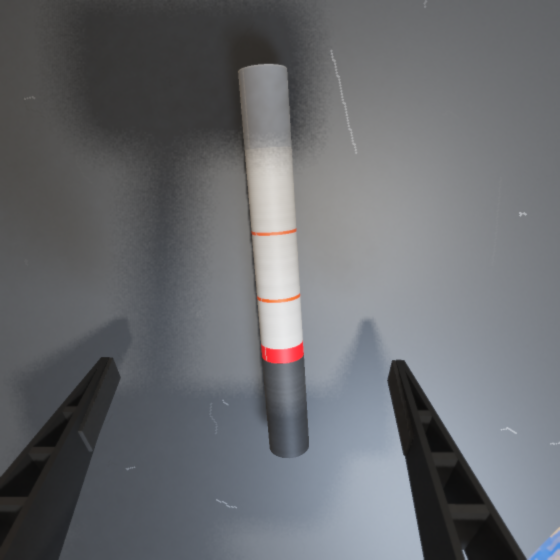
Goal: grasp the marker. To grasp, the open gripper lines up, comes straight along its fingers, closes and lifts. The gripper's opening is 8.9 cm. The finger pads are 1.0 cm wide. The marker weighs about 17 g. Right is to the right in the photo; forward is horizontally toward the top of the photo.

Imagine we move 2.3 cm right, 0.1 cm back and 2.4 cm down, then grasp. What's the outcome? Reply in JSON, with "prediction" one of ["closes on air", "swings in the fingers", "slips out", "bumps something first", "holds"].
{"prediction": "holds"}

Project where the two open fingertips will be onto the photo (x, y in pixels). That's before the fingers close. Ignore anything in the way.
[201, 342] and [434, 344]

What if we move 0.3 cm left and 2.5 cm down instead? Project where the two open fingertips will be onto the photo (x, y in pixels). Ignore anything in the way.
[134, 339] and [365, 340]

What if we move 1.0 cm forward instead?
[114, 339] and [391, 341]
